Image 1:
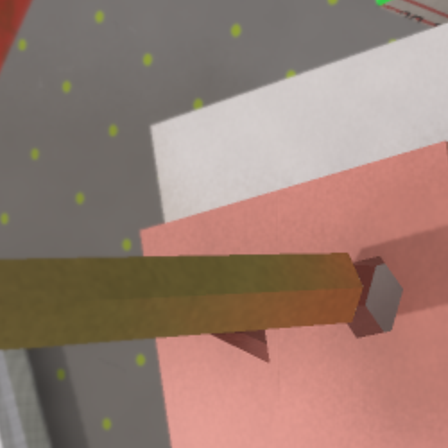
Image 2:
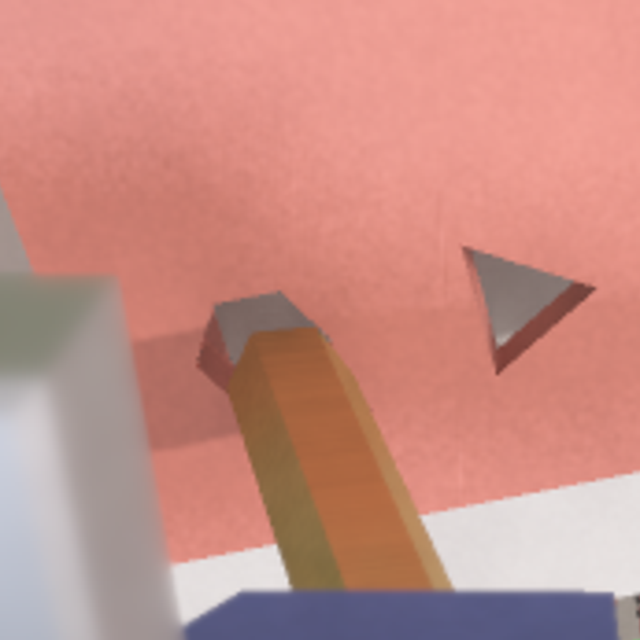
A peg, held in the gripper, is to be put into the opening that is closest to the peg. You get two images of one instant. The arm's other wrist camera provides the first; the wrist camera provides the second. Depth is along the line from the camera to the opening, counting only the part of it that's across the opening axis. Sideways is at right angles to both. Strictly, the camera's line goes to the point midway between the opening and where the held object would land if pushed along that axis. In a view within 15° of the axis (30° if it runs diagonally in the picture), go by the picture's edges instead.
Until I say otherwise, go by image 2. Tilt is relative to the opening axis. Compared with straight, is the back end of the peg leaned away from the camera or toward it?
Toward the camera
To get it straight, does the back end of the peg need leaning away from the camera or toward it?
Away from the camera
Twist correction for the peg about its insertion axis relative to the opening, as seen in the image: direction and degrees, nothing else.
counterclockwise 10°
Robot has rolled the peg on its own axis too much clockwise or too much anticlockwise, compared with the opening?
clockwise
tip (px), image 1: (340, 287)
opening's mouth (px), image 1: (368, 297)
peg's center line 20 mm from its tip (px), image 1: (166, 296)
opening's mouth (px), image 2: (264, 353)
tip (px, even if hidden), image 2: (289, 379)
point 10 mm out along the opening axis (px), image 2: (249, 409)
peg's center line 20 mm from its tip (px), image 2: (329, 480)
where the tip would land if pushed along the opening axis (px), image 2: (292, 366)
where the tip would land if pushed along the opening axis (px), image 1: (354, 288)
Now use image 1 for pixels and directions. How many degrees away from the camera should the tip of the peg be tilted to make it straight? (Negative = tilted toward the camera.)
12°
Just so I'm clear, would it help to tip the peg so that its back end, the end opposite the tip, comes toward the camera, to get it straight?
Yes
